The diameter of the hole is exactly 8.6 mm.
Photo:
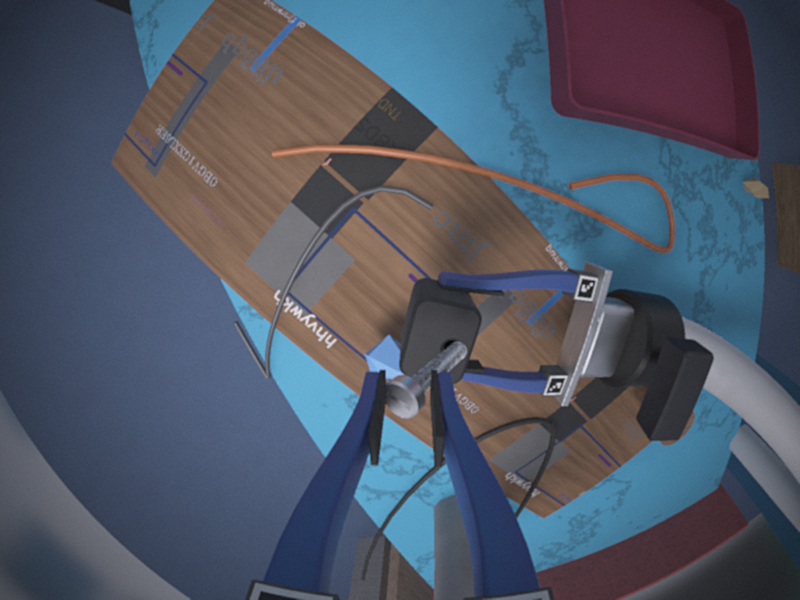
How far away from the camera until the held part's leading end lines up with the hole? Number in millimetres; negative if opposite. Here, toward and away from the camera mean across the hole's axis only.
8
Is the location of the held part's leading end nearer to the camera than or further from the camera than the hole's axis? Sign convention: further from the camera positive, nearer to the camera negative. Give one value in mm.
-8
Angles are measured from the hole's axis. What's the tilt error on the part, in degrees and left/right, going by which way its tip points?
34° right
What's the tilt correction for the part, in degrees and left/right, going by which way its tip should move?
34° left
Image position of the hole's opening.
(451, 348)
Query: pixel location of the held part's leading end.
(459, 349)
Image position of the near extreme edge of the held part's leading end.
(457, 341)
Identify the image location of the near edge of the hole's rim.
(449, 341)
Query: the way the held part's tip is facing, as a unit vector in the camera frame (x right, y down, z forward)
[0.60, -0.28, 0.75]
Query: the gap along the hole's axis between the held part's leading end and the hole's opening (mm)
20
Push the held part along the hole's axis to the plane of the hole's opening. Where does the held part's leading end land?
(454, 332)
